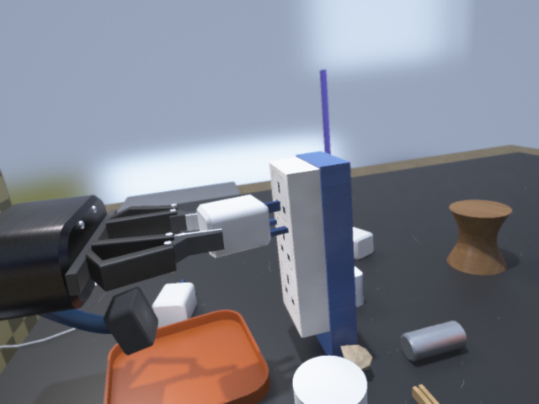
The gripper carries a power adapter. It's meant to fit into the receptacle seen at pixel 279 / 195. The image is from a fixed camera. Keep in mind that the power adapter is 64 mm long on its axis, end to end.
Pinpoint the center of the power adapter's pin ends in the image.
(280, 214)

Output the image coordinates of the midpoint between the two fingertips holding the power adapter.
(220, 227)

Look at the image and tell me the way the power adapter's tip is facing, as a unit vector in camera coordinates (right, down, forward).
[0.91, -0.19, 0.36]

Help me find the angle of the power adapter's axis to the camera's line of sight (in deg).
68.0

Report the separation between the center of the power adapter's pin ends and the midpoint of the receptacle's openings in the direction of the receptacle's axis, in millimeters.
5.4

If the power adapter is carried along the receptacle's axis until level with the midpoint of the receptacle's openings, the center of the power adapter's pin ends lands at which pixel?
(286, 213)

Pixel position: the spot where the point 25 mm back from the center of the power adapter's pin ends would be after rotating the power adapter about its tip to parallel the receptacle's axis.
(250, 219)

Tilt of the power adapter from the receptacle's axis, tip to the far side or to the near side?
Far side

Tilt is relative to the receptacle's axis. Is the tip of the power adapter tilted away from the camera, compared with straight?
Yes

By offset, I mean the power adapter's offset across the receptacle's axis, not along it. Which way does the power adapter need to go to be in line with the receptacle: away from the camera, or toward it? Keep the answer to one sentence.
It needs to go away from the camera.

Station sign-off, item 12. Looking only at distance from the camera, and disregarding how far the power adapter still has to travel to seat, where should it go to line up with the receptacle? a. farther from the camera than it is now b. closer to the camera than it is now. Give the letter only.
a

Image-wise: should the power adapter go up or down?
Up

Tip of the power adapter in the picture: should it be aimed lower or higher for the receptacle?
lower

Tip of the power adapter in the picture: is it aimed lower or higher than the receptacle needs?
higher

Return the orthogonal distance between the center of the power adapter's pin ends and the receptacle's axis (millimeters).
21.9
